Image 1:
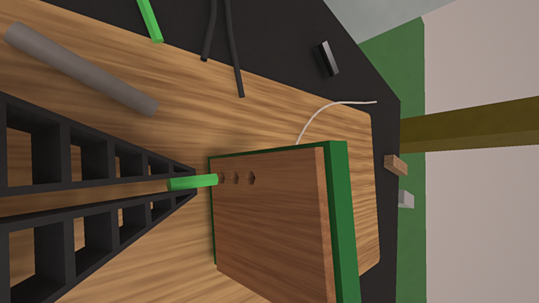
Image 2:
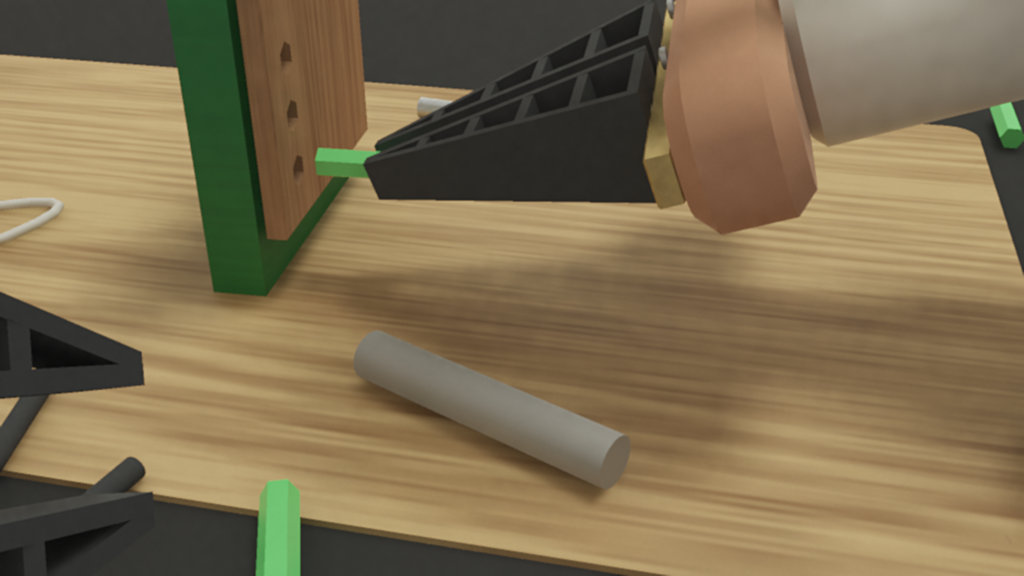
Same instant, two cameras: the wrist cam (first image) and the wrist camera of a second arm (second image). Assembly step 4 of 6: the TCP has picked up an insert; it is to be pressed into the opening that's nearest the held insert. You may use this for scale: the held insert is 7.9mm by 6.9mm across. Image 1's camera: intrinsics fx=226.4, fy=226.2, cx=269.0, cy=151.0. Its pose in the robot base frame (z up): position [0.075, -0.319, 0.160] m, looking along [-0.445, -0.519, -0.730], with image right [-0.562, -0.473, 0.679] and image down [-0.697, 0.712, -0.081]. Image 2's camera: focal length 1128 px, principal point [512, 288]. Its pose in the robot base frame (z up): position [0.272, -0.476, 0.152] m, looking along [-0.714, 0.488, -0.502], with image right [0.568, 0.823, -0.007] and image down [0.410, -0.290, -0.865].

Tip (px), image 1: [215, 179]
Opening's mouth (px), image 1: [221, 177]
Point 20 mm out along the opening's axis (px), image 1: [191, 181]
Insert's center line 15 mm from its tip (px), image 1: [191, 181]
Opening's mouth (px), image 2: [298, 170]
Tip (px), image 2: [319, 161]
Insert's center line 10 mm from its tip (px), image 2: [356, 164]
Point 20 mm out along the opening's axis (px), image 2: [372, 174]
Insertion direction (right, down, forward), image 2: [-0.99, -0.08, 0.15]
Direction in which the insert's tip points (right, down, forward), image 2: [-0.99, -0.08, 0.15]
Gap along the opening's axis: 6.0 mm
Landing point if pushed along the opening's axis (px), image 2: [297, 160]
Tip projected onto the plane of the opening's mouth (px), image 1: [223, 178]
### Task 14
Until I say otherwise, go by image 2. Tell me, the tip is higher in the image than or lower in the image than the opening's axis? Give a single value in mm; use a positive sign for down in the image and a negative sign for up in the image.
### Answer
-2.5
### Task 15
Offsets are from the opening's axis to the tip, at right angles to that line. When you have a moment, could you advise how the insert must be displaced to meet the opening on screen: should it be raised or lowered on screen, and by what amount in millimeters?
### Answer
Lowered, 2.5 mm
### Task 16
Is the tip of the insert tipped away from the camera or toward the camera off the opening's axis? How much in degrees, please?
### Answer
0.0 degrees
